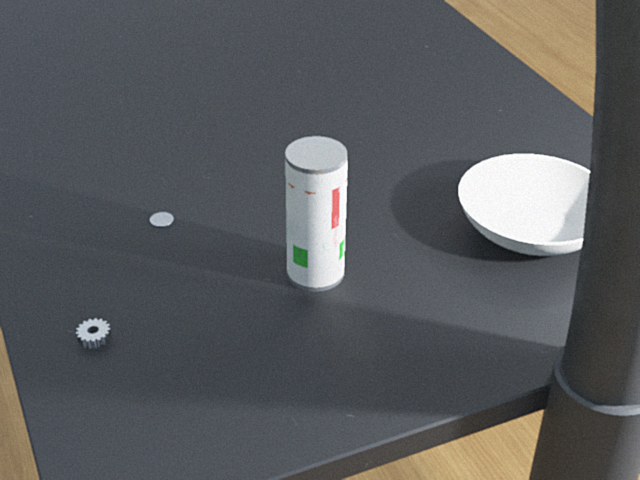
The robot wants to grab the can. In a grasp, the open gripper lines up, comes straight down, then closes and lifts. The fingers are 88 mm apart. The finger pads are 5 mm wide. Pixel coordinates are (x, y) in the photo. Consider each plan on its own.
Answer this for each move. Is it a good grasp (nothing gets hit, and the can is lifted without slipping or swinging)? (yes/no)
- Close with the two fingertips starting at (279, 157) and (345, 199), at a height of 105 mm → yes
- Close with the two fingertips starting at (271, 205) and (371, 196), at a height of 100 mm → no
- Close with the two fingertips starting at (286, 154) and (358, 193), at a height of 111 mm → yes
